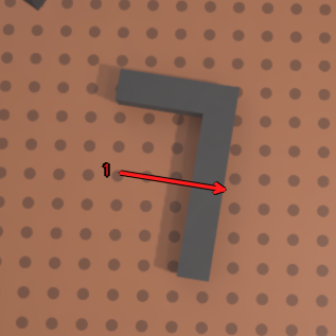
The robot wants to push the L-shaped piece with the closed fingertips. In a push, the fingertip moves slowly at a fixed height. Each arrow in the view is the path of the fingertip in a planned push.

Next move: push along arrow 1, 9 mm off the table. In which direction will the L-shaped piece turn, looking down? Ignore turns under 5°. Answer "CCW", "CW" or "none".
CCW
